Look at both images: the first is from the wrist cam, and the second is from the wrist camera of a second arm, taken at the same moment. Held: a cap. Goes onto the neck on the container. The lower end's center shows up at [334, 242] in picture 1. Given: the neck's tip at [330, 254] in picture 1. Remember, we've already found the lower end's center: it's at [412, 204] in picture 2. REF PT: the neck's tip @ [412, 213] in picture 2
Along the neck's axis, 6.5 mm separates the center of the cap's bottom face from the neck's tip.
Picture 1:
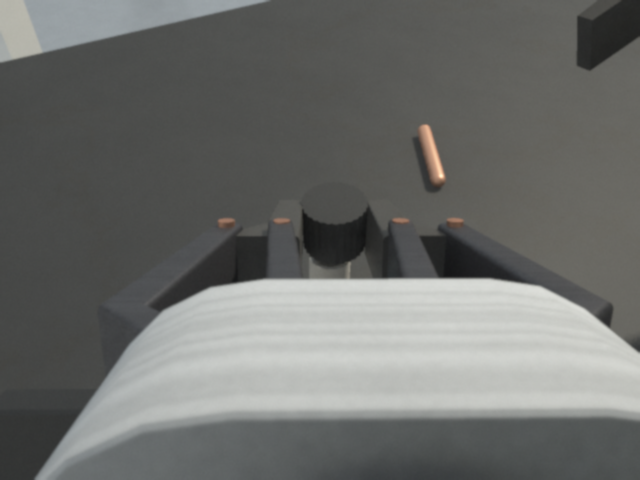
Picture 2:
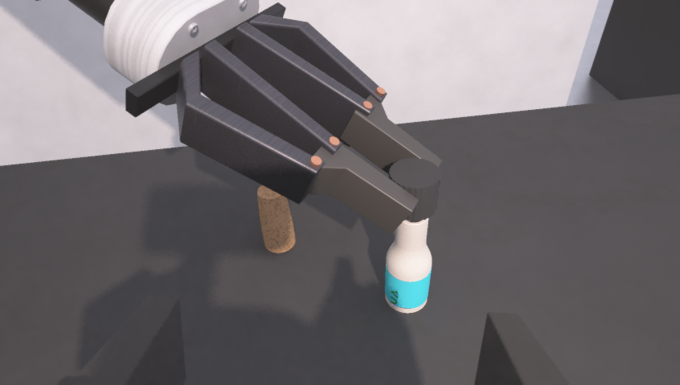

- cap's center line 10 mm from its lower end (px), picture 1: [334, 221]
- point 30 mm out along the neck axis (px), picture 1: [332, 191]
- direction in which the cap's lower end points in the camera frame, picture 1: [0.02, 0.73, 0.69]
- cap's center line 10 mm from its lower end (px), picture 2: [413, 188]
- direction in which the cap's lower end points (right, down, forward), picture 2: [0.03, 0.78, 0.63]
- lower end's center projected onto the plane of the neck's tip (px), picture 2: [411, 215]
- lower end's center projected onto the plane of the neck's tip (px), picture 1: [333, 254]
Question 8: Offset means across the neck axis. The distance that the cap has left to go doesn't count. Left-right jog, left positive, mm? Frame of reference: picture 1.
1.4 mm
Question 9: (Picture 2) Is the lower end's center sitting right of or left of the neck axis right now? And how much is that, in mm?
0.5 mm left
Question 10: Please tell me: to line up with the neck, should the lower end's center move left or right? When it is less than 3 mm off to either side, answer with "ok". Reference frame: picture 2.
ok
